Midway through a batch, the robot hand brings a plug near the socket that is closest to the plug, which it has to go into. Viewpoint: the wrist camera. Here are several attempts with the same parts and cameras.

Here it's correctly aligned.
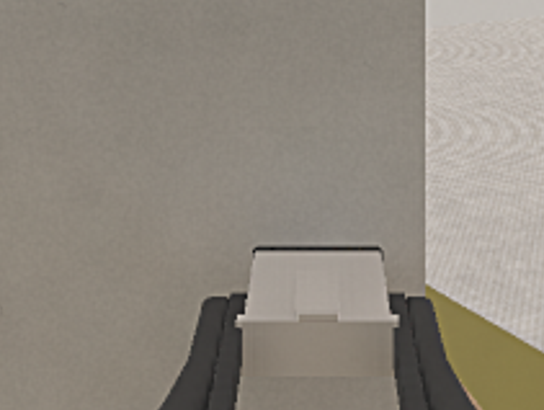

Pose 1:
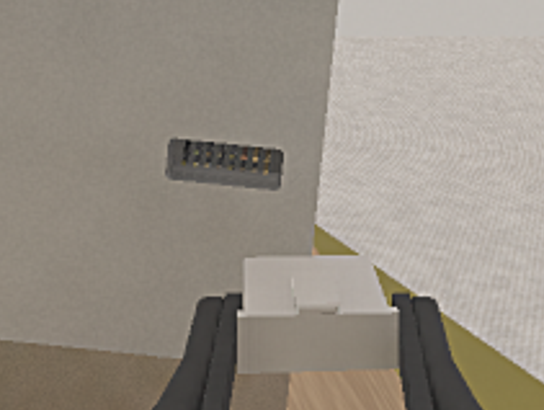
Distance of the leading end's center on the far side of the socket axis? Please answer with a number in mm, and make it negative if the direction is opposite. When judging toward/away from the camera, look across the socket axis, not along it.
8.9

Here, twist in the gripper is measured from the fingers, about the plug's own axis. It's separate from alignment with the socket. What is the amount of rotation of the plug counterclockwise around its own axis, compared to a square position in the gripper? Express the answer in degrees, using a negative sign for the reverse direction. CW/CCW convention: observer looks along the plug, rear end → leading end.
0

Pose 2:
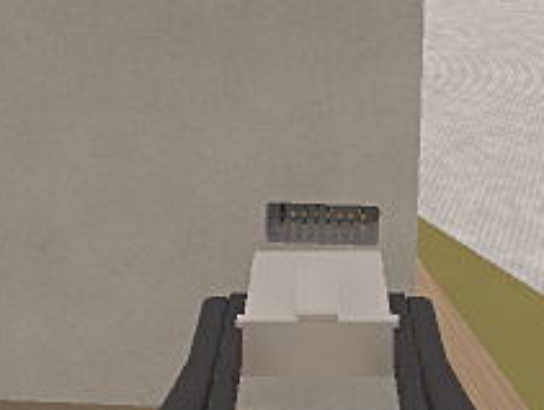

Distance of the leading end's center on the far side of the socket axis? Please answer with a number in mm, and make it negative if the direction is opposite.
-1.9

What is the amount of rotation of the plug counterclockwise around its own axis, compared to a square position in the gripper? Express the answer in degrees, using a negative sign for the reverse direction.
0

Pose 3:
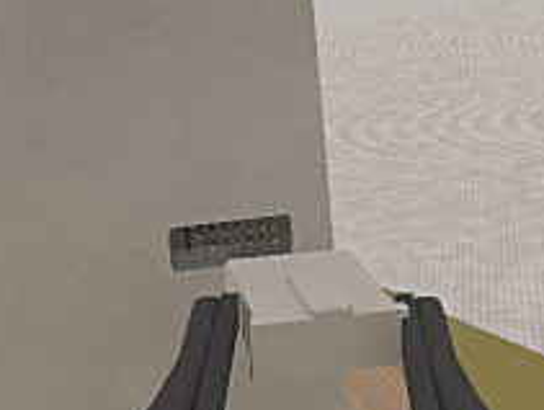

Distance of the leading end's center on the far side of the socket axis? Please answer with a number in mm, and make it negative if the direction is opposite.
2.4

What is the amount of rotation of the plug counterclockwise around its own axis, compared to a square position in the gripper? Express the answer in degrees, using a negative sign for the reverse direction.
0

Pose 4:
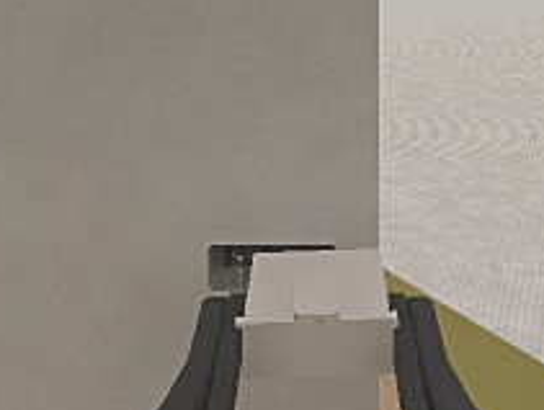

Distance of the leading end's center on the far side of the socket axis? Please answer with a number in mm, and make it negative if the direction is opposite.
-0.7

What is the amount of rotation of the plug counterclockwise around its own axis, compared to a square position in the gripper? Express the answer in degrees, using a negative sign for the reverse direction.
2
